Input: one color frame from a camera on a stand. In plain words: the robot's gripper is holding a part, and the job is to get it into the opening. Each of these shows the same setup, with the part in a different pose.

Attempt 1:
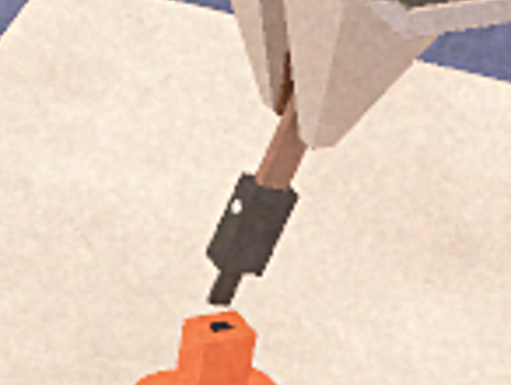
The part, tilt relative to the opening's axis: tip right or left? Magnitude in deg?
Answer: 14° left

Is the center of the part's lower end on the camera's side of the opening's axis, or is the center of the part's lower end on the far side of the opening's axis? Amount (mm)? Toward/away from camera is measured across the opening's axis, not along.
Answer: 6.5 mm to the far side

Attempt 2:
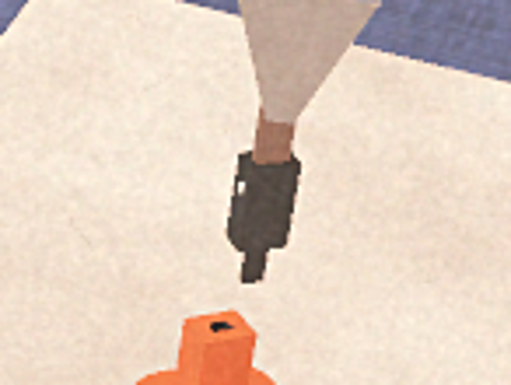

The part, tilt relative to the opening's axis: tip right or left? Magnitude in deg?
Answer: 0°

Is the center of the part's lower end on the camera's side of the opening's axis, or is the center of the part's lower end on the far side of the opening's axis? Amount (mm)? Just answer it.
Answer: 2.4 mm to the far side

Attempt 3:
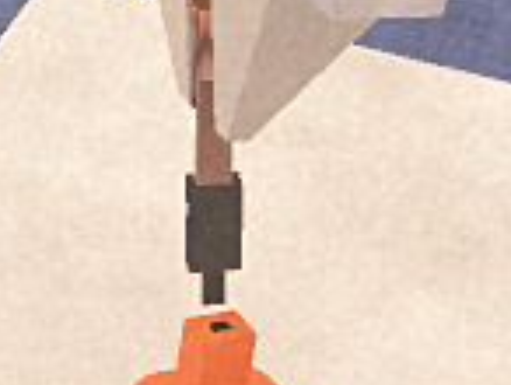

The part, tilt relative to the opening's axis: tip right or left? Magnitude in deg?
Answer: 8° right

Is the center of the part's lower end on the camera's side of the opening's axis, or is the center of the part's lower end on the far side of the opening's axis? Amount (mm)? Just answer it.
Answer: 4.5 mm to the far side

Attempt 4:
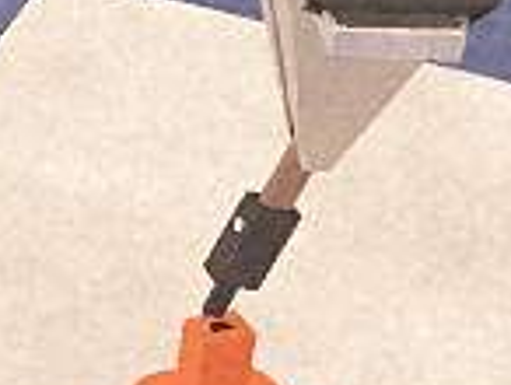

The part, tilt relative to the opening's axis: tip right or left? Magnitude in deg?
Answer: 19° left

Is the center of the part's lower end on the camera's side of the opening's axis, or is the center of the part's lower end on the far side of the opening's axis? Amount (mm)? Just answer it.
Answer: 0.8 mm to the far side

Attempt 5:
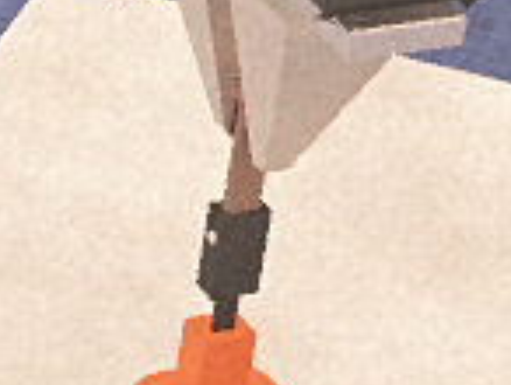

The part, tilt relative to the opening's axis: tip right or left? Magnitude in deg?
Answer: 0°

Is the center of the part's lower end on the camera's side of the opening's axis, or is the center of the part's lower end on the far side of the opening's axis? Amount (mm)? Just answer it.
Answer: 0.0 mm

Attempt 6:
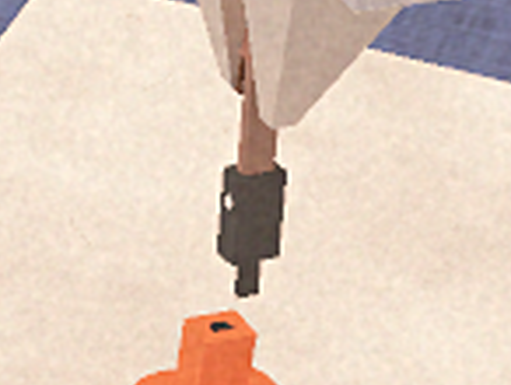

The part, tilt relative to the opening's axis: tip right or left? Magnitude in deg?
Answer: 4° right

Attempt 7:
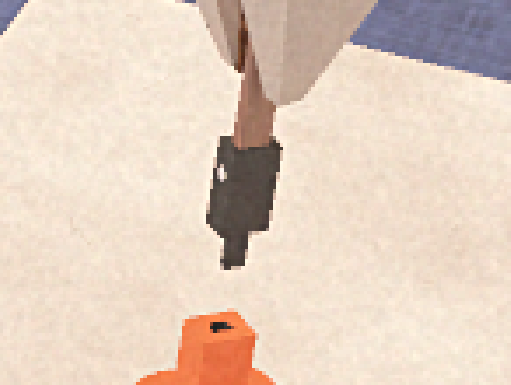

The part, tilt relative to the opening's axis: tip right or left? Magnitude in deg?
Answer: 0°

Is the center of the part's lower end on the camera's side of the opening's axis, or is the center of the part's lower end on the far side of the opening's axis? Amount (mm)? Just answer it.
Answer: 0.1 mm to the camera's side

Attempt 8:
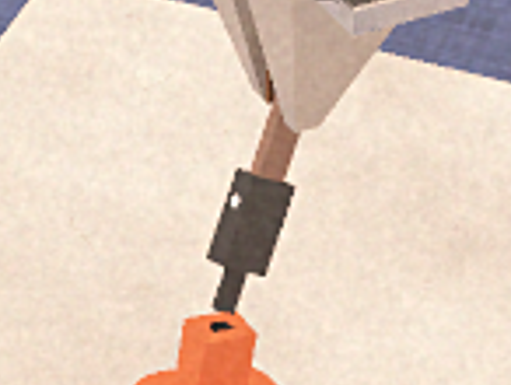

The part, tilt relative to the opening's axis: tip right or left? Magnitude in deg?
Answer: 9° left

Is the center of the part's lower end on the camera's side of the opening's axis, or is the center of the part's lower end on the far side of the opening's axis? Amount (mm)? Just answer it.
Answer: 1.3 mm to the camera's side
